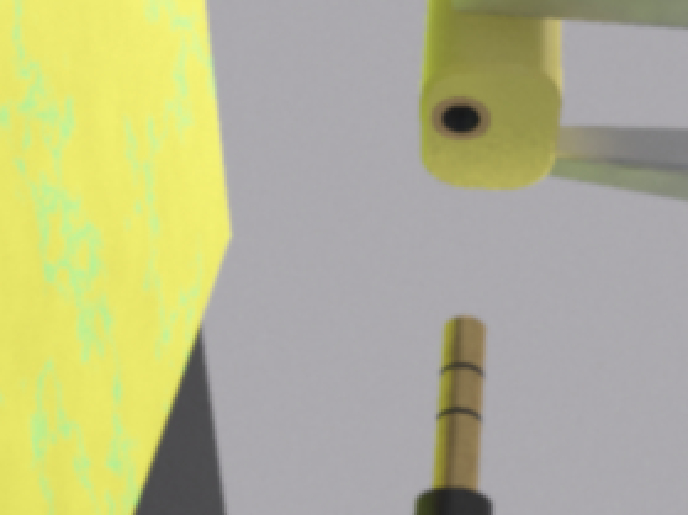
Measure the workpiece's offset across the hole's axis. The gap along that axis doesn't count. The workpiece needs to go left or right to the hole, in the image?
Left
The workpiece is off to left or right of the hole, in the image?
Right
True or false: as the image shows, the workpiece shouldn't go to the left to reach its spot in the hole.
False
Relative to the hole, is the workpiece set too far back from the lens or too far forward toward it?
Too far forward toward the lens, 2.5 mm.
